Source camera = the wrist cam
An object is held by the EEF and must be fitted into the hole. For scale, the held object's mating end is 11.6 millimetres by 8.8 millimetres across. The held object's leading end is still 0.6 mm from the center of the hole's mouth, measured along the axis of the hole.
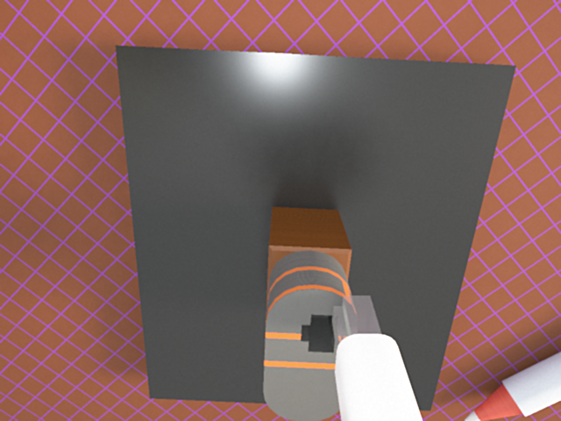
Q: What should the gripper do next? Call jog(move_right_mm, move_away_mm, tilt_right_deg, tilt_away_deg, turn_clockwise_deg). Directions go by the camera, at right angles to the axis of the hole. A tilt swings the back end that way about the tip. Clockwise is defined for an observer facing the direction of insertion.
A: jog(-9.0, 5.2, 1, -5, 2)
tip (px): (354, 313)
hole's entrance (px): (322, 334)
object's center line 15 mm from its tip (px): (365, 359)
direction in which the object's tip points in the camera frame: [0.01, -0.44, 0.90]
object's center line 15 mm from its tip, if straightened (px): (365, 355)
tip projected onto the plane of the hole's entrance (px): (354, 311)
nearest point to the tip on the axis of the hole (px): (322, 335)
